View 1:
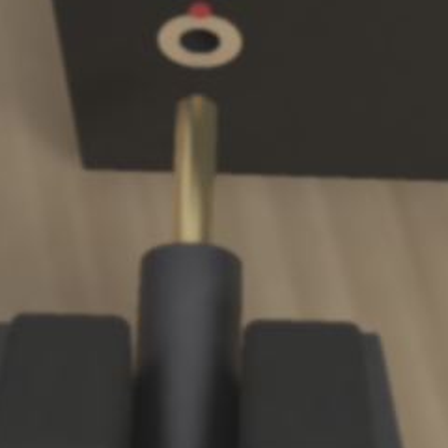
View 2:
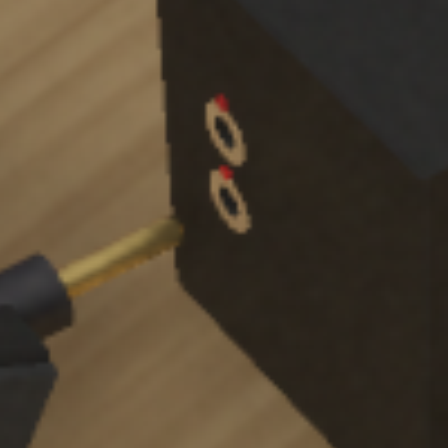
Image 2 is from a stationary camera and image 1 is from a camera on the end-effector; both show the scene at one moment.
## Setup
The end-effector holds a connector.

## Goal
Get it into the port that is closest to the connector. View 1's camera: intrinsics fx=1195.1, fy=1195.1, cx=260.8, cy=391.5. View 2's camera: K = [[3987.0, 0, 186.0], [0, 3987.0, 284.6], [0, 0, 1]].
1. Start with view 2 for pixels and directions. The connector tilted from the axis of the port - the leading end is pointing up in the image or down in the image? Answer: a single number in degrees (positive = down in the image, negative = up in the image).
0
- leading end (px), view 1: [197, 103]
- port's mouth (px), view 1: [199, 41]
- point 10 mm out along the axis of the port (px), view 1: [196, 125]
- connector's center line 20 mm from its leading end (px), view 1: [190, 284]
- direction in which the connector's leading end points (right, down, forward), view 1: [0.01, -0.94, 0.35]
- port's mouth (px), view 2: [228, 201]
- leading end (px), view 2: [177, 227]
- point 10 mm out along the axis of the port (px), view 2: [160, 235]
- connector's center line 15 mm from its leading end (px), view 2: [73, 279]
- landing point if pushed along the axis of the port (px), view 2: [228, 201]
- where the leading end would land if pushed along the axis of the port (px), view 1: [199, 41]
